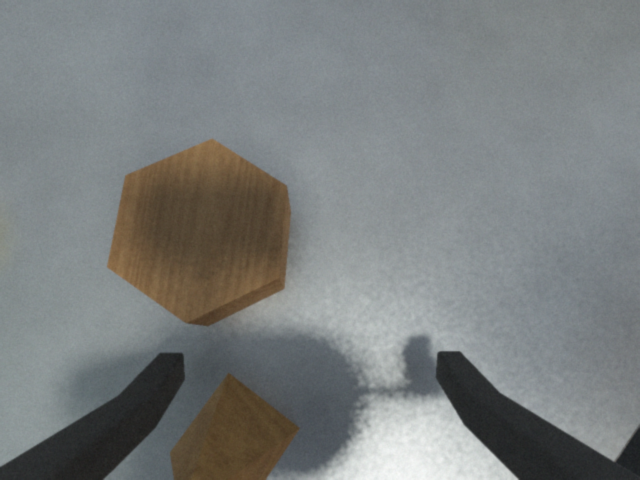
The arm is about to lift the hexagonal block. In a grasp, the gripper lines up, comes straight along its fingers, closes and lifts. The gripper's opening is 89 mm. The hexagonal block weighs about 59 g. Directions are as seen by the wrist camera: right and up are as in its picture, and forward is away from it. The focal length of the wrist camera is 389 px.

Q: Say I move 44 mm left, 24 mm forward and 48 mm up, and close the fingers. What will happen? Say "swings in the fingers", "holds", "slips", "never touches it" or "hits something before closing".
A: holds

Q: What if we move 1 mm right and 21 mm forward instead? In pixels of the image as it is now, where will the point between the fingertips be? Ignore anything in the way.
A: (314, 349)

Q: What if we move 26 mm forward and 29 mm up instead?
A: (312, 277)
